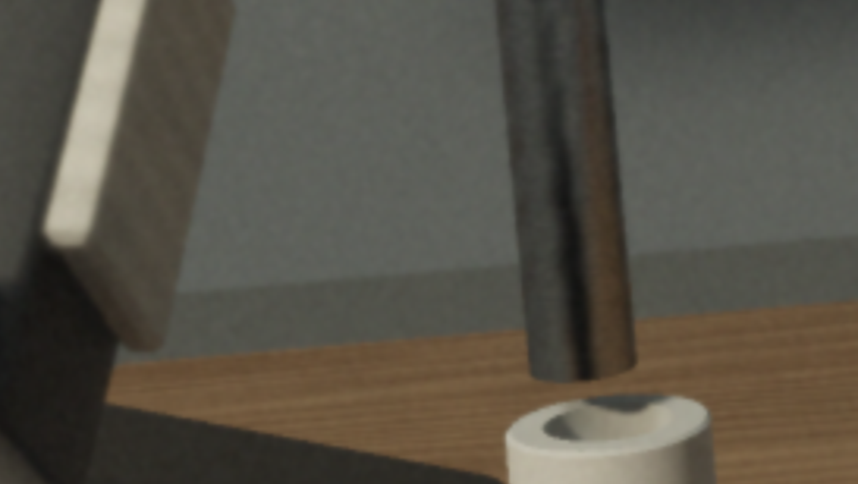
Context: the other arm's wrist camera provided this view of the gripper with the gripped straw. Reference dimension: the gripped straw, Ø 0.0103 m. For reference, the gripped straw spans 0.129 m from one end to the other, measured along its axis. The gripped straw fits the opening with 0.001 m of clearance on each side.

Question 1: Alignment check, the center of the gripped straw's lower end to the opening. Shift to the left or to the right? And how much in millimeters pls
1.9 mm right

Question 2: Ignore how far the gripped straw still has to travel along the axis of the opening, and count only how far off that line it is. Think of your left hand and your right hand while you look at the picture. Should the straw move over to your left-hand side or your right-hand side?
It should move over to the right-hand side.

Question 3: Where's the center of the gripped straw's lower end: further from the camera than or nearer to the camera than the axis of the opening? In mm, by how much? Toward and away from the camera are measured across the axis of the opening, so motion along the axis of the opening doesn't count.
4.4 mm further

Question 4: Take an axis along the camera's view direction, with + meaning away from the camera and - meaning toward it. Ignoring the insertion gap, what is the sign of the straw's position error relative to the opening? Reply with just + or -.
+

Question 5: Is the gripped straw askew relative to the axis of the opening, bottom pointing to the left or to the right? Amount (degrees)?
1° right
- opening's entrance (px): (608, 421)
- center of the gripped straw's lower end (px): (584, 367)
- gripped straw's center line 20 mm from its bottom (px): (564, 158)
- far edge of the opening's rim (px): (606, 404)
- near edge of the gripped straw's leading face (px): (585, 381)
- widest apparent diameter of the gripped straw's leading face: 109 px
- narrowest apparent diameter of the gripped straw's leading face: 27 px
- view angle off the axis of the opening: 74°
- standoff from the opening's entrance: 4.2 mm
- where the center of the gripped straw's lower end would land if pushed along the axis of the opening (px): (587, 410)
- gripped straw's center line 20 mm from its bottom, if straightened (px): (566, 158)
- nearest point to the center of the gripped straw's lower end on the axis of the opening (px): (604, 377)
